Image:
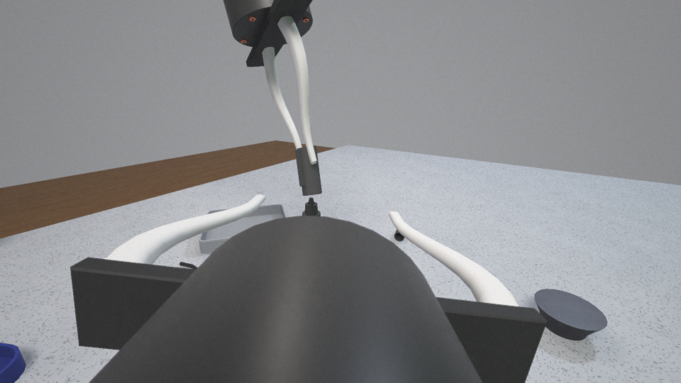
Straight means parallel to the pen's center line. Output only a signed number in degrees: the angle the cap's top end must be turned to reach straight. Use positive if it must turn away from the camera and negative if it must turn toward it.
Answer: -17

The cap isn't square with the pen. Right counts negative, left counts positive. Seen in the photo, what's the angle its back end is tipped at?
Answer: 6°

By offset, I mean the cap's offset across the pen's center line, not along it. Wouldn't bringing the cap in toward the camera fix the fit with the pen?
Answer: No

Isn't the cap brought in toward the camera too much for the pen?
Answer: Yes

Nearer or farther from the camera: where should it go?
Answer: farther
